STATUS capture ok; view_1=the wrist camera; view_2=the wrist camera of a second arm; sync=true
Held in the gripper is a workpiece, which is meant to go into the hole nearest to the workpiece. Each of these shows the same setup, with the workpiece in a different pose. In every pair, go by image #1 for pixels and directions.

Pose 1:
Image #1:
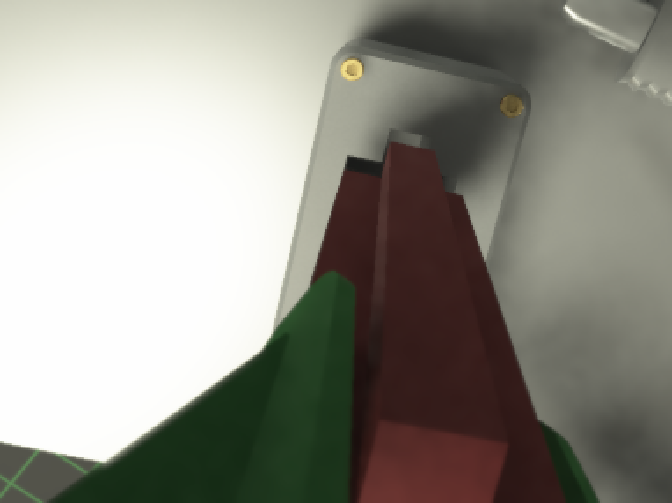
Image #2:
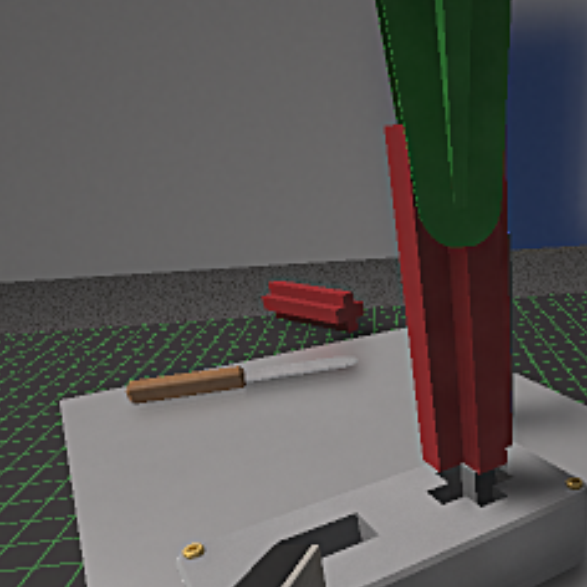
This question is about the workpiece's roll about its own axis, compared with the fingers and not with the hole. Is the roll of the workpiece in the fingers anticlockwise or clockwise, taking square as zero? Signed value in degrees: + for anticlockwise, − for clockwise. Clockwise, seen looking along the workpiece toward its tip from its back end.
26
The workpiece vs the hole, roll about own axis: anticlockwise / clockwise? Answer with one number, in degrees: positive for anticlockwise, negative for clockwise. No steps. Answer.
0
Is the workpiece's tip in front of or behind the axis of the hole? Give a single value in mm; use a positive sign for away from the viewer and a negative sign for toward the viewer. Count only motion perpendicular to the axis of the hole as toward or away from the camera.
0.1
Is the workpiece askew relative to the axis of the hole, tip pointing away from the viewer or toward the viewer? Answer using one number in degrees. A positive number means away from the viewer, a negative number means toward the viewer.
0
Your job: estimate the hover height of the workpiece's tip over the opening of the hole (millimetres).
11.7 mm

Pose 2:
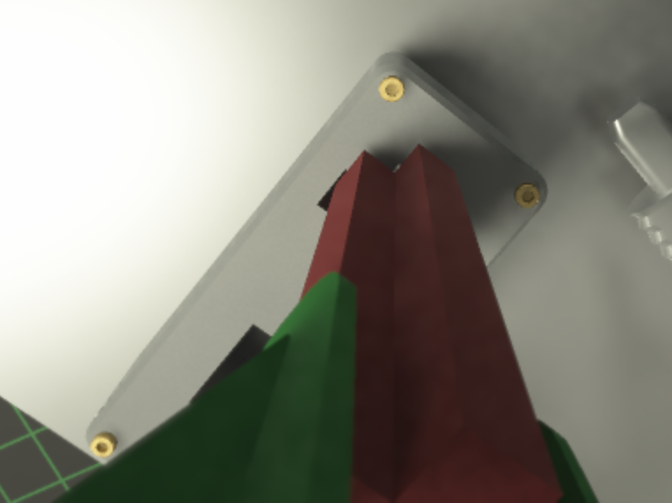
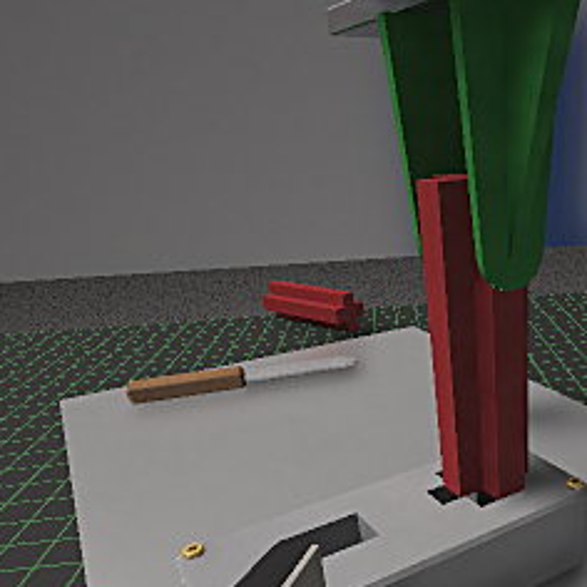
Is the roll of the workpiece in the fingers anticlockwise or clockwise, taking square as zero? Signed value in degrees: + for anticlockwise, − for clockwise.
0
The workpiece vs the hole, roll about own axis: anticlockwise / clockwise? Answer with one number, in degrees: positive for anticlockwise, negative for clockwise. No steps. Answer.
0
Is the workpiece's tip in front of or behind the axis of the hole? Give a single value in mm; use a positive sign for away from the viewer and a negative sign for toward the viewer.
-4.9
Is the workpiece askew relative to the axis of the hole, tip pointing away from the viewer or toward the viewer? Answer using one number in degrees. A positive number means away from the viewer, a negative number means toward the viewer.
0
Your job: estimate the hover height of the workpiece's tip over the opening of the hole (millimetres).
0.1 mm

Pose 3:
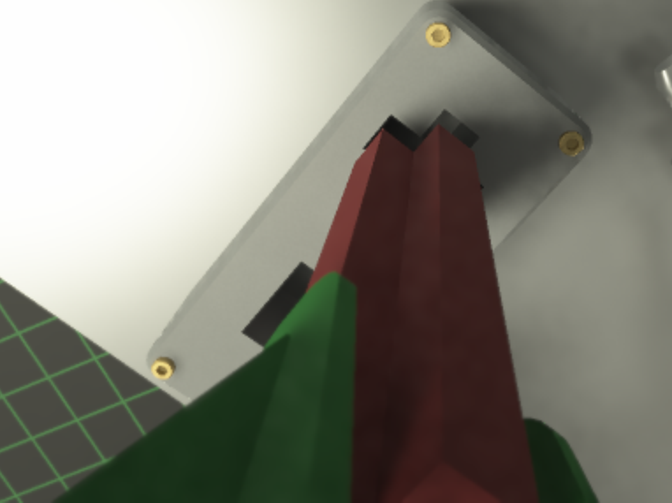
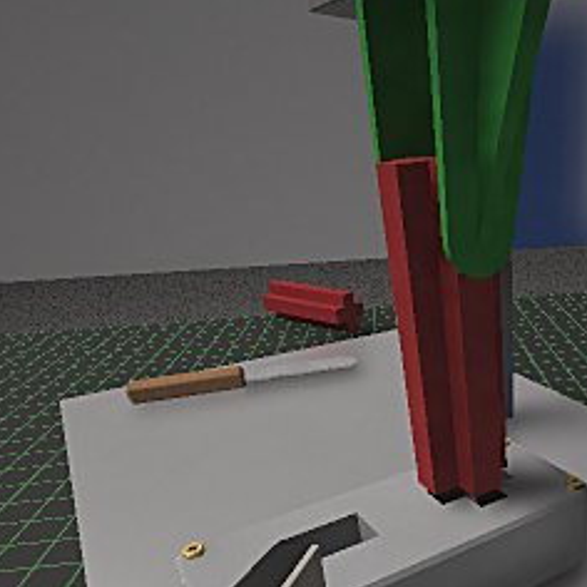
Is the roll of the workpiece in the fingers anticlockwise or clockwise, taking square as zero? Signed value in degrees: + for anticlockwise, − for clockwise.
0
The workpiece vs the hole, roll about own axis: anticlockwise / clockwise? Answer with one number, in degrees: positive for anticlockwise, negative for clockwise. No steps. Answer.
0
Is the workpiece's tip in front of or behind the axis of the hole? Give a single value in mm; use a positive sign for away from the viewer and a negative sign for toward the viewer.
2.0
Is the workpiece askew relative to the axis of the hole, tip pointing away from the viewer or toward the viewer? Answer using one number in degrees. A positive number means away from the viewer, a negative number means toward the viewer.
-1
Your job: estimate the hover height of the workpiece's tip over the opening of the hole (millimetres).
4.6 mm

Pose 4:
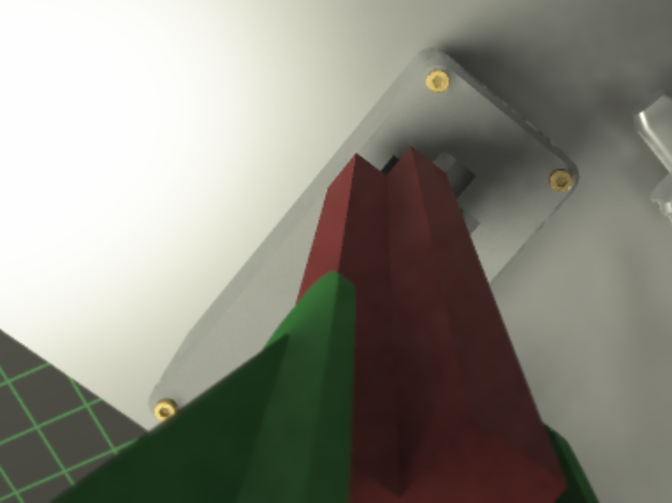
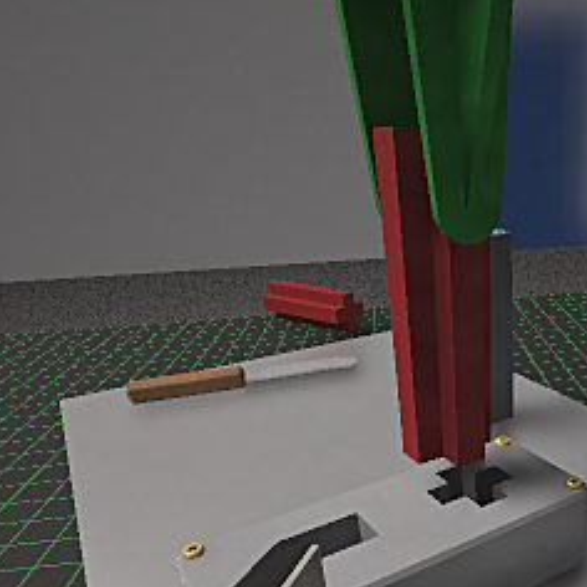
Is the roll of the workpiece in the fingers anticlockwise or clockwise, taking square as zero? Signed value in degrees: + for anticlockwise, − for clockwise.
0
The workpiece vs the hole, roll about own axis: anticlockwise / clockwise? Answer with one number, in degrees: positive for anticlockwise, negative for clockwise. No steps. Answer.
0
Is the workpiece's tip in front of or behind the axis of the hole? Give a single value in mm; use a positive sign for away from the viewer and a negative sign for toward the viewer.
-4.4
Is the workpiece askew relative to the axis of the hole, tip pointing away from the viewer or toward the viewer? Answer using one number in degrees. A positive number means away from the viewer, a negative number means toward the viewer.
1
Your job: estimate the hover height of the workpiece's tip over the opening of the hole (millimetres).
11.0 mm
